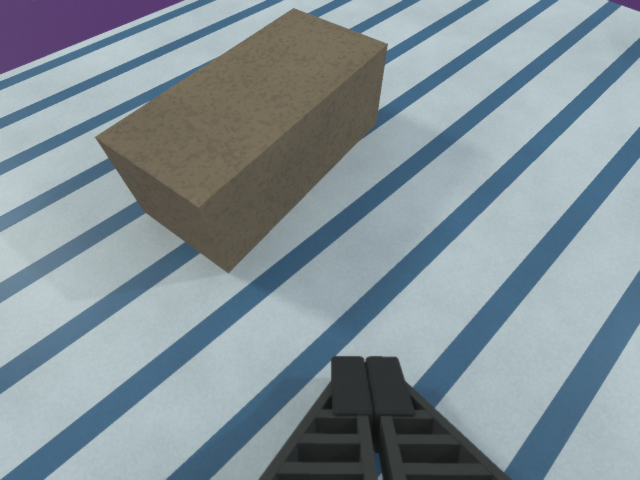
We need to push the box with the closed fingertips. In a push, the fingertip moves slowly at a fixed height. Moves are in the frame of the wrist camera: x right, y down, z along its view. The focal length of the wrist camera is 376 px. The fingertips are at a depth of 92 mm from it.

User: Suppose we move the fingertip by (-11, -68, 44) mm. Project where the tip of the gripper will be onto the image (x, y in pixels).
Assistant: (320, 143)

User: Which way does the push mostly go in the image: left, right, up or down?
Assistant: up

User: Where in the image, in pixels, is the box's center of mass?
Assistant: (263, 129)

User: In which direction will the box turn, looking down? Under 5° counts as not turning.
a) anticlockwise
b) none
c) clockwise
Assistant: a

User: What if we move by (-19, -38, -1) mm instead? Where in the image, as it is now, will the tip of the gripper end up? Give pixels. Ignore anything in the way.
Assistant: (286, 217)

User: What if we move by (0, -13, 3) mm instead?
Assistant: (362, 317)
